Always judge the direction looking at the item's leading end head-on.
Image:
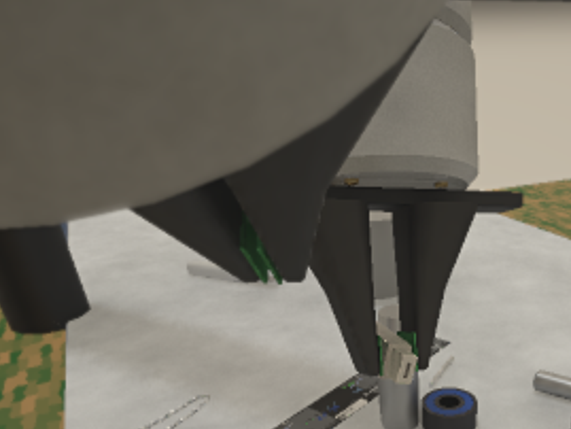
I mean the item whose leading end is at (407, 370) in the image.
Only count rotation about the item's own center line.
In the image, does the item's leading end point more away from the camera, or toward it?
Toward
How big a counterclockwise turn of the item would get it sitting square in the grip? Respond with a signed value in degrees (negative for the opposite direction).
13
